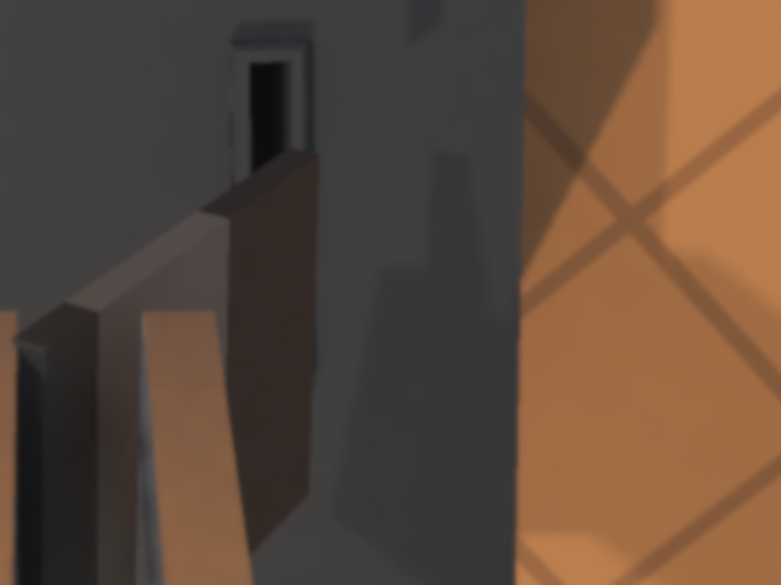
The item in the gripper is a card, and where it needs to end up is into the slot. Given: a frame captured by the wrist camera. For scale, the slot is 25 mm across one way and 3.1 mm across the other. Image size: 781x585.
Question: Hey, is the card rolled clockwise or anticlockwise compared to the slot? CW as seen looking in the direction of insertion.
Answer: Clockwise
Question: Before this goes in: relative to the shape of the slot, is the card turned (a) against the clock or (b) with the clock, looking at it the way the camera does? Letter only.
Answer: b
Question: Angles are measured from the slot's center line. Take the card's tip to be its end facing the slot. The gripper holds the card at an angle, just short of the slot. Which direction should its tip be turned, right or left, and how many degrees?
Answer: Left, 32 degrees
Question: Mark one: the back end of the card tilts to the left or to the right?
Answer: left
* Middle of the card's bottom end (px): [300, 323]
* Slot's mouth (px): [272, 223]
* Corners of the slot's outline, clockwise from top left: [248, 62], [291, 61], [294, 377], [253, 379]
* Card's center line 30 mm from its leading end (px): [49, 539]
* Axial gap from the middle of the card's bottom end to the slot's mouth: 16.8 mm
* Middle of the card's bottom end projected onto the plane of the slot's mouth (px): [272, 223]
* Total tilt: 33 deg
